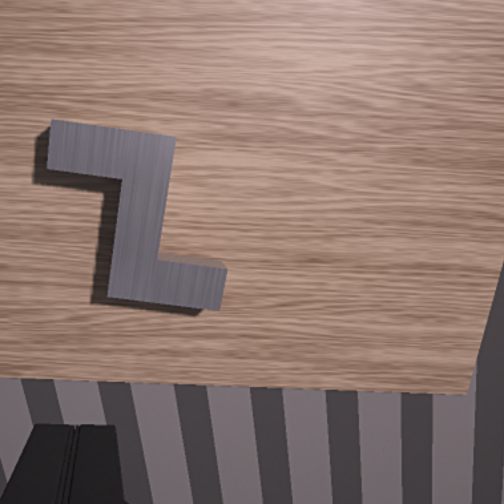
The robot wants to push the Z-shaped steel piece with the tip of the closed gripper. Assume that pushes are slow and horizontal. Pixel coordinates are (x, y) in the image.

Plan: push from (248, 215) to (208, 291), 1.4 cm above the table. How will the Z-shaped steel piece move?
It slides, and turns clockwise by about 20° (seen from above).
